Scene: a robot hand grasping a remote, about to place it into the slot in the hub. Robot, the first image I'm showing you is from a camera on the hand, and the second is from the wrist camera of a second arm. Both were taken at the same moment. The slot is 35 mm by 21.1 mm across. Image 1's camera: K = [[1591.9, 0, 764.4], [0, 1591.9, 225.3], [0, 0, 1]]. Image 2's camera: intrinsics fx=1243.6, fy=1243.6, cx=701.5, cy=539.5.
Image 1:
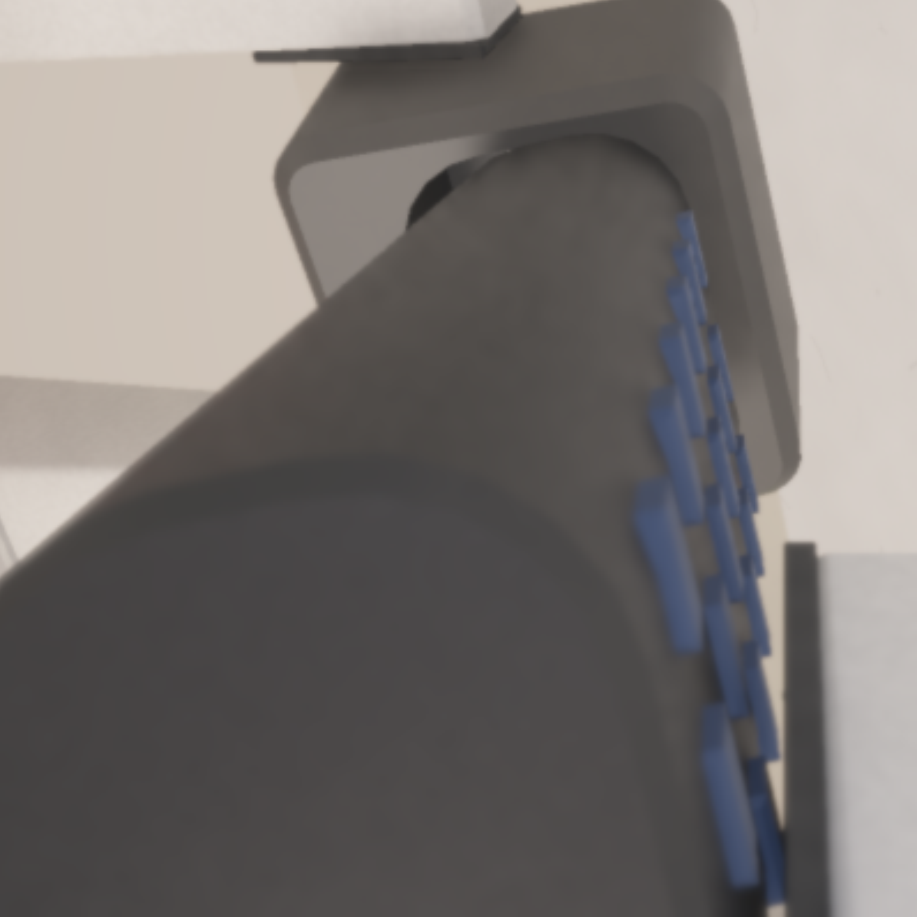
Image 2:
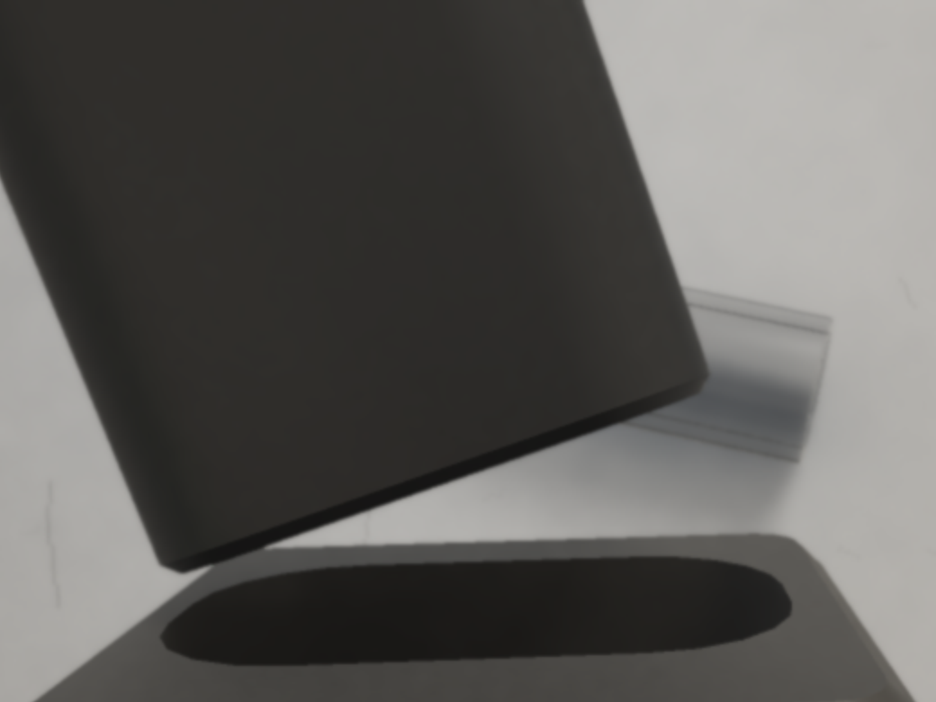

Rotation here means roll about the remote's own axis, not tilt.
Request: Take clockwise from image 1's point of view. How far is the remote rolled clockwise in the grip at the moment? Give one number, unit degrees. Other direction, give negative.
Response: -12
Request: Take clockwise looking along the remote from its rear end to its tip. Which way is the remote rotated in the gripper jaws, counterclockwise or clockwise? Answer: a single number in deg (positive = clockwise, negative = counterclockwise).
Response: -12
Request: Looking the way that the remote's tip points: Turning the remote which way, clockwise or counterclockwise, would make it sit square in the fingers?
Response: clockwise
